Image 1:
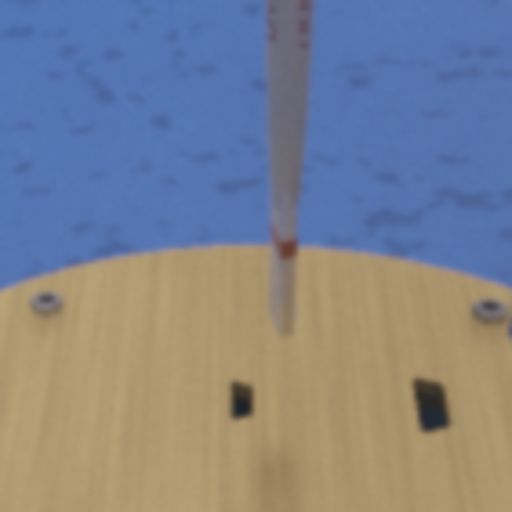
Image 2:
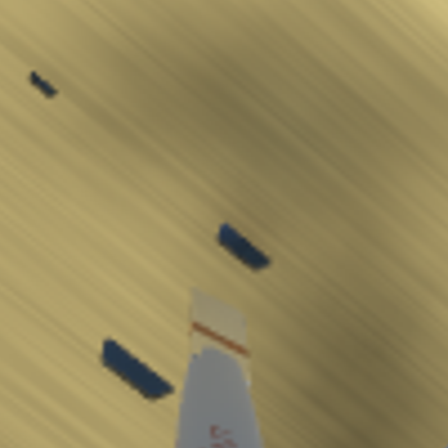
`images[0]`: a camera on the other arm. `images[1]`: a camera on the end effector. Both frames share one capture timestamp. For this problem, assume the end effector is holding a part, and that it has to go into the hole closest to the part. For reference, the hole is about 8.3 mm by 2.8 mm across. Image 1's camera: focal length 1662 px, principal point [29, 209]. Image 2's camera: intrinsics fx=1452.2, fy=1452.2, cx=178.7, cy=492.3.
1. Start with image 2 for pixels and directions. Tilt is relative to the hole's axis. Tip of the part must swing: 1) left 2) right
2
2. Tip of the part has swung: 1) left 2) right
1
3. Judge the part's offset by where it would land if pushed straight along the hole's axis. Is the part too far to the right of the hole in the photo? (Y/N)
N
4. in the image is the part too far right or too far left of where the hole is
too far left
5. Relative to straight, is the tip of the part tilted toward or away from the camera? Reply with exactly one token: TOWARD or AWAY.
TOWARD
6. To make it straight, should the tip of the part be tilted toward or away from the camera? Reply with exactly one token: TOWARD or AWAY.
AWAY
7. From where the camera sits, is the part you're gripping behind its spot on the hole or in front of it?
Behind
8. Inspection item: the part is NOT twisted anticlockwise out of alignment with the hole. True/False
False
